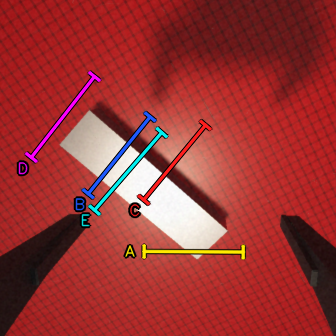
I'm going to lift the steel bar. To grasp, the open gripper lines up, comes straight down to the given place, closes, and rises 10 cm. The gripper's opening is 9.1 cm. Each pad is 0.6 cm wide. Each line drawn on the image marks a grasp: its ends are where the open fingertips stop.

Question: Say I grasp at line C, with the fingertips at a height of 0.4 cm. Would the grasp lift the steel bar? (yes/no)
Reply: no
